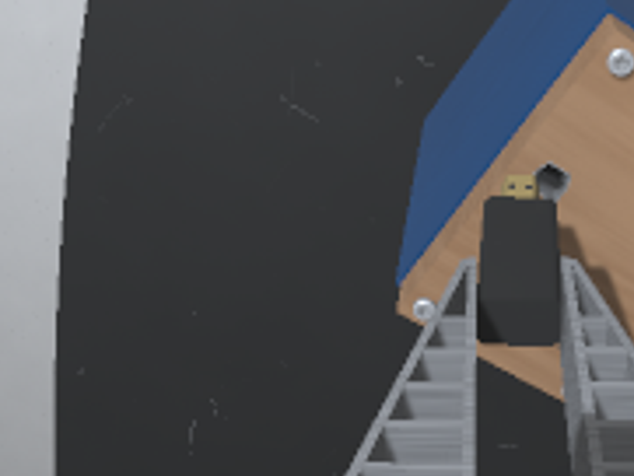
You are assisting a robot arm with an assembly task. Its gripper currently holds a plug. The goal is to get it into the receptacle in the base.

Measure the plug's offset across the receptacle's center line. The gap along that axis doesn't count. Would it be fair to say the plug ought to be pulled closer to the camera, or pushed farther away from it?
pushed
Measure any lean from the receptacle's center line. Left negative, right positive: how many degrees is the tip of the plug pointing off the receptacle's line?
1.6°
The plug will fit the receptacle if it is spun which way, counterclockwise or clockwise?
clockwise
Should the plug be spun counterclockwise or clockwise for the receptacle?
Clockwise
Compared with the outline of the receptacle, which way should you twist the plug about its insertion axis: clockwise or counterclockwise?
Twist it clockwise.
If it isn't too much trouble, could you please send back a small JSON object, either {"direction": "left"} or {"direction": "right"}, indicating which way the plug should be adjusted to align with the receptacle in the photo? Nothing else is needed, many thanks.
{"direction": "right"}
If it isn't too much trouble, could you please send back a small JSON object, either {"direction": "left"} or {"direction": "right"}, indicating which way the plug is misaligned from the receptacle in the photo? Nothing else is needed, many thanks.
{"direction": "left"}
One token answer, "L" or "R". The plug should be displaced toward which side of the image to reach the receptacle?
R
